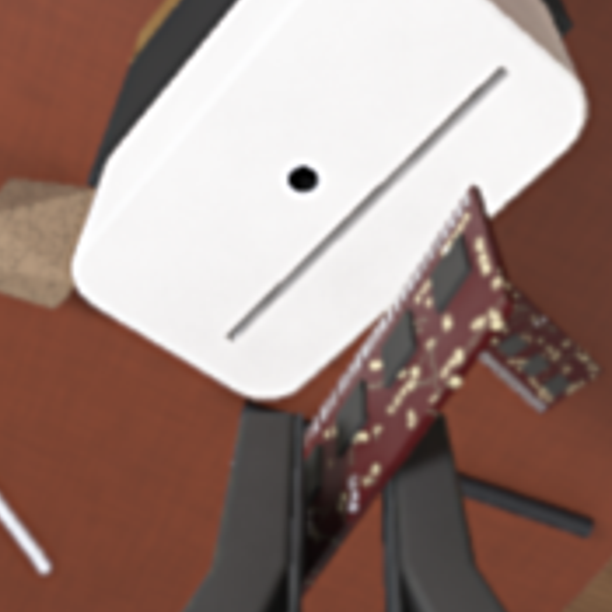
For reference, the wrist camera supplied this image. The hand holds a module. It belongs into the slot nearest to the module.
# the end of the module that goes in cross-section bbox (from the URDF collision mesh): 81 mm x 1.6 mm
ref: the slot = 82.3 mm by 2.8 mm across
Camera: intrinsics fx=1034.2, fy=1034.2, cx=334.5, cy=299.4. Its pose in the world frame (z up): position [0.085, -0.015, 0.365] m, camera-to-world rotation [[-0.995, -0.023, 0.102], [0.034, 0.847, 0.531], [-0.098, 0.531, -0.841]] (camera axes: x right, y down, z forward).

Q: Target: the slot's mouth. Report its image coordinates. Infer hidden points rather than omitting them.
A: (354, 217)

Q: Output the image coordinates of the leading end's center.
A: (343, 384)

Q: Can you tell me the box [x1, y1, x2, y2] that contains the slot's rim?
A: [225, 67, 509, 341]

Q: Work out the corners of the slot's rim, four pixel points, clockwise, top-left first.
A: (225, 334), (498, 67), (509, 76), (236, 341)

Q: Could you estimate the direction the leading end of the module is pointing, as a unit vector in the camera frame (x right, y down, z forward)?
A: [-0.01, -0.51, 0.86]

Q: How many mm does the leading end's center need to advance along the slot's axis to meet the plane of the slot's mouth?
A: 45.6 mm

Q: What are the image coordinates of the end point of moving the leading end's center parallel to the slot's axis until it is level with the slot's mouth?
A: (341, 230)

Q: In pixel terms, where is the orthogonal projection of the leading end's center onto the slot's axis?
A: (359, 369)

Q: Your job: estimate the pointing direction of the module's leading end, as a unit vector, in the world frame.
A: [0.11, 0.03, -0.99]

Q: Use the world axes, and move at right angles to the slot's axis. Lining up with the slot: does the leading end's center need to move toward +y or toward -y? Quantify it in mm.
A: -y, 3.1 mm

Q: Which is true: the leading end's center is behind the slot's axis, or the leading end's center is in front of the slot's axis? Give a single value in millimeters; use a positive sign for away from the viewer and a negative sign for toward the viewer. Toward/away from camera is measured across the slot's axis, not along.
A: 3.2

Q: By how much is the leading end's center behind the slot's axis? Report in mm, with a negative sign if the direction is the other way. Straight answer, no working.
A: 3.2

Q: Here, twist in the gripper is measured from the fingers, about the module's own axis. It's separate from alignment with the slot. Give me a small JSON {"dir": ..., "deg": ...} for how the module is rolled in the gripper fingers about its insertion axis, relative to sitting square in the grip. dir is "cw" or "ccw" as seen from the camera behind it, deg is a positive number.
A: {"dir": "cw", "deg": 28}

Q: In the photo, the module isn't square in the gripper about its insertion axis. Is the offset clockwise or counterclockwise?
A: Clockwise

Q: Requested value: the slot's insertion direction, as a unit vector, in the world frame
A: [0.10, -0.09, -0.99]

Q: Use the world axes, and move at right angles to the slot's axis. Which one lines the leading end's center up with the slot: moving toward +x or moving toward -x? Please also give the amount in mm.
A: -x, 2.8 mm

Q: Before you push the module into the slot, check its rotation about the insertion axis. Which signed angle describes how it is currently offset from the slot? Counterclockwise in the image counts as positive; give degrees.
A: +12°

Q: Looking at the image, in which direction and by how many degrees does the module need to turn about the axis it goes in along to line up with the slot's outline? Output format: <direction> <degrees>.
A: clockwise 12

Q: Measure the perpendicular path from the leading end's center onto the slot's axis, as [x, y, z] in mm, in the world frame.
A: [-2.8, -3.1, 0.0]

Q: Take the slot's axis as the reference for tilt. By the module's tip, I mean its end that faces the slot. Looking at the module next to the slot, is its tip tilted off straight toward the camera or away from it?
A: Its tip is tilted off away from the camera.
